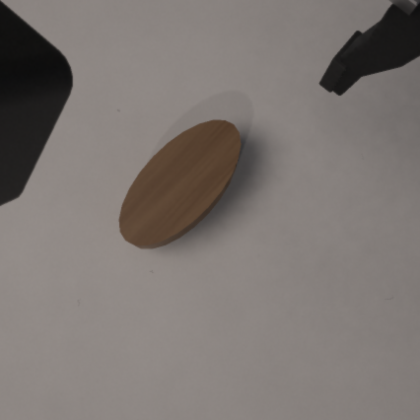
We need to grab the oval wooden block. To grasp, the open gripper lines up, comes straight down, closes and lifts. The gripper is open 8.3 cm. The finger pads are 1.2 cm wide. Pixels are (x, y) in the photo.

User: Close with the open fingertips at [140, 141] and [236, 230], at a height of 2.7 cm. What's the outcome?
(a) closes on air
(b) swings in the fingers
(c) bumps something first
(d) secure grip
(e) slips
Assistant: d
